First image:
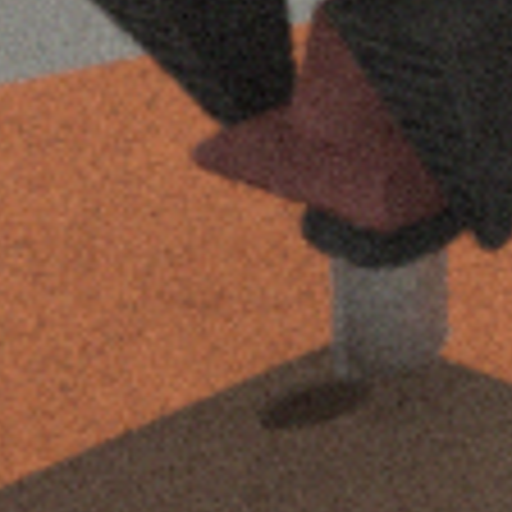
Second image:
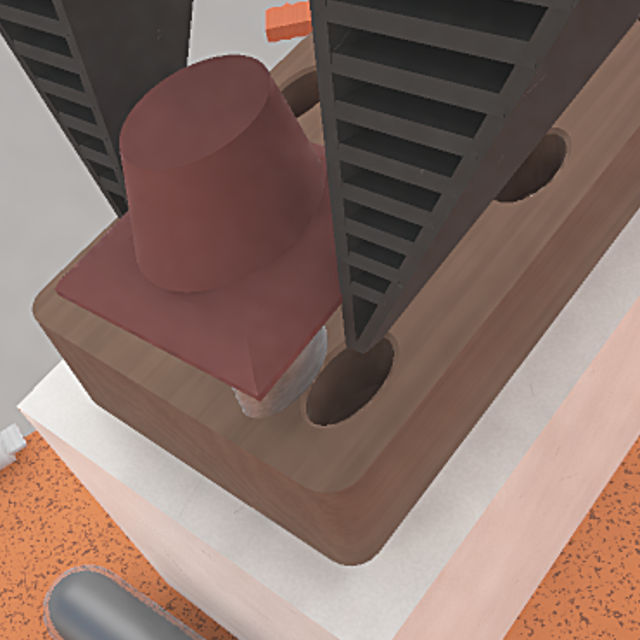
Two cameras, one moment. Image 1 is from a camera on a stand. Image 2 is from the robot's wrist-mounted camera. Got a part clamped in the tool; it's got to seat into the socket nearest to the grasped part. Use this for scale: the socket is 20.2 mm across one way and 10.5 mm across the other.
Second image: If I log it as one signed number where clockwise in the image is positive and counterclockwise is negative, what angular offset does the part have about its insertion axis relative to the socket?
-2°
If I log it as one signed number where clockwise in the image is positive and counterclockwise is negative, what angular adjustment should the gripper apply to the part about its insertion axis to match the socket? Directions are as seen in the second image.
2°
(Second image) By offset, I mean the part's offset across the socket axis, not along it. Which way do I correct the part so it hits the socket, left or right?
right
